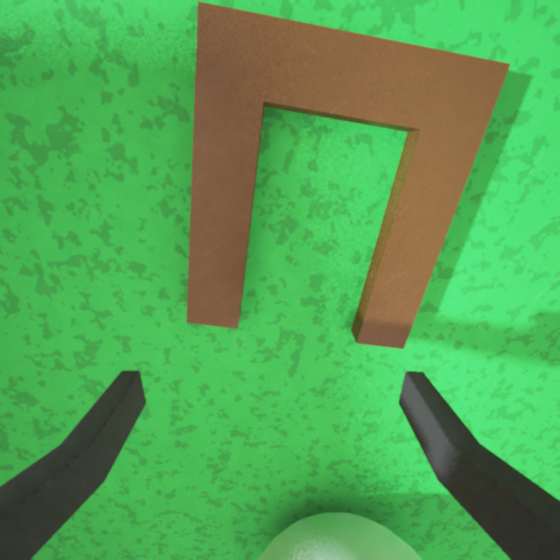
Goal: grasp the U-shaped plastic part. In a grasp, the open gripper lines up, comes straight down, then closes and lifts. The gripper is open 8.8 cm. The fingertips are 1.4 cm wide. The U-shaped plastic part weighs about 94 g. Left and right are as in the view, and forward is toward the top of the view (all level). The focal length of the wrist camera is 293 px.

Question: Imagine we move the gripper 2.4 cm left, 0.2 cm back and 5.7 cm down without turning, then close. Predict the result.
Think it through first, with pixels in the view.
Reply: Open fingertips: [143, 311] and [312, 312]
Their height above the table: 0.7 cm
Way in: clear.
The fingers overlap it by 0.5 cm from their tips.
Width at the pads: 2.6 cm
Once gripped, the pads press on it head-on.
Weight: about 94 g
Center of mass: [325, 188], 8.2 cm horizontally from the middle of where it's gripped
The pads can hold that.
Answer: It's held firmly, and lifts cleanly.

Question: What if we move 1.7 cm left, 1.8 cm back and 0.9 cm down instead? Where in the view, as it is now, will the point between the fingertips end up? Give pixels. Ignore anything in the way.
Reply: [229, 406]

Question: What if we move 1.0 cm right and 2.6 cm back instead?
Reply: [301, 442]

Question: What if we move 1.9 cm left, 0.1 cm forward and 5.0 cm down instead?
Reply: [236, 314]

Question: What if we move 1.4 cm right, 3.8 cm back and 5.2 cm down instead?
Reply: [300, 373]
